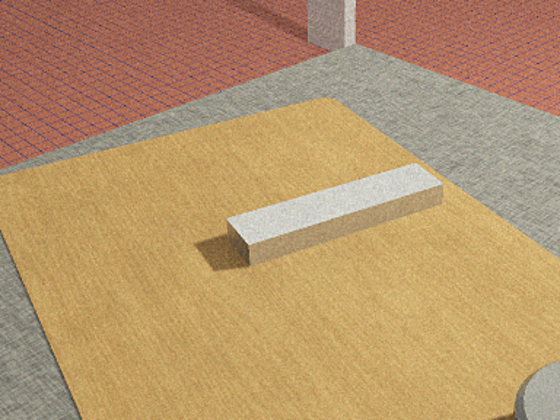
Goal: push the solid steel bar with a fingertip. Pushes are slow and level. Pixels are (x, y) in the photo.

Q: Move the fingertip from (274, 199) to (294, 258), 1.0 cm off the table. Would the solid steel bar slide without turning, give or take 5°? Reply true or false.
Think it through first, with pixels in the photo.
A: In the photo, it goes mostly down.
The center of mass is at (339, 210).
The push's line passes left of the center of mass.
Pushing down, left of the center of mass, turns it counterclockwise.
Answer: false
